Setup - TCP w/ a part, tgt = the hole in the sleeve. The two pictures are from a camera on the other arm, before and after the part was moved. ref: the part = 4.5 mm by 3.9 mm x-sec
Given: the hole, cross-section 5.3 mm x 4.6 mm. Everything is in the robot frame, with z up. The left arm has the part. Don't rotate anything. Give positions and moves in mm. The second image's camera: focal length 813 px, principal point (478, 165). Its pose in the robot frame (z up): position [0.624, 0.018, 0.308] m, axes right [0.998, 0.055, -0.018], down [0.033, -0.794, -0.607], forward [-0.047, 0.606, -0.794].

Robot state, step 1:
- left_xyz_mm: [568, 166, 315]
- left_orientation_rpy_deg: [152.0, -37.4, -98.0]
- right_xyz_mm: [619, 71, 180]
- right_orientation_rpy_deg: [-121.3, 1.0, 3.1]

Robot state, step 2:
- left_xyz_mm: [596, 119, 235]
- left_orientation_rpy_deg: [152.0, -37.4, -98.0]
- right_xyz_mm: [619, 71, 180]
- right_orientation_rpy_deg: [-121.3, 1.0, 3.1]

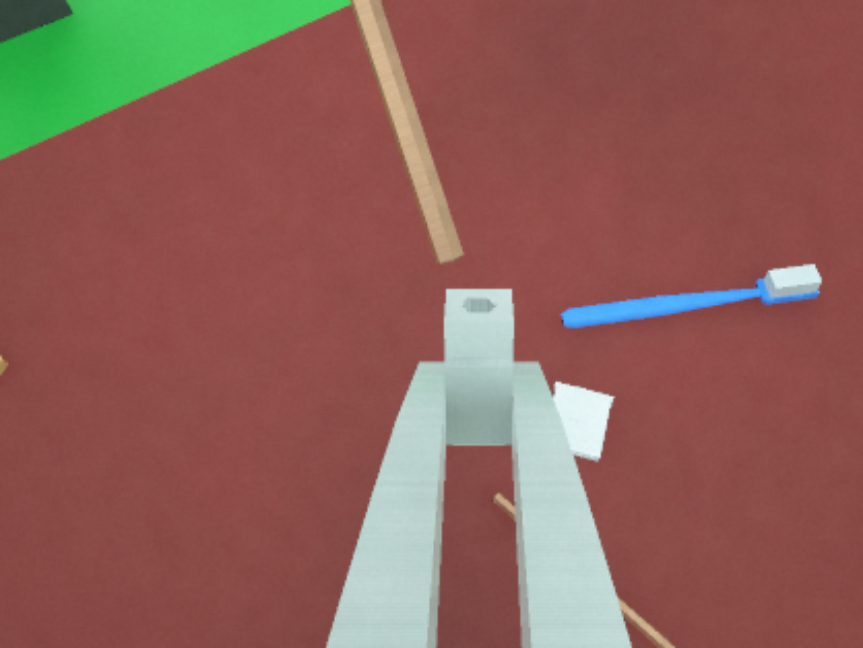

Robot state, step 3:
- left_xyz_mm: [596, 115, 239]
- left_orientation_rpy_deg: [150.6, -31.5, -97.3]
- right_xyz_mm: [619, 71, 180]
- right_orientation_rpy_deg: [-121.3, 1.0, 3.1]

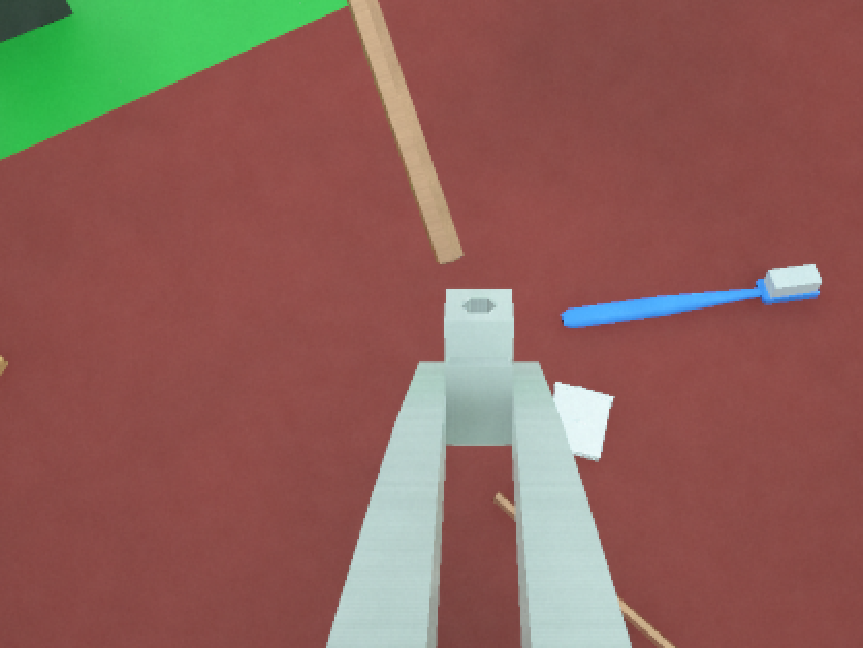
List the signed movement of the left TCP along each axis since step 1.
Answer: [28, -51, -76]
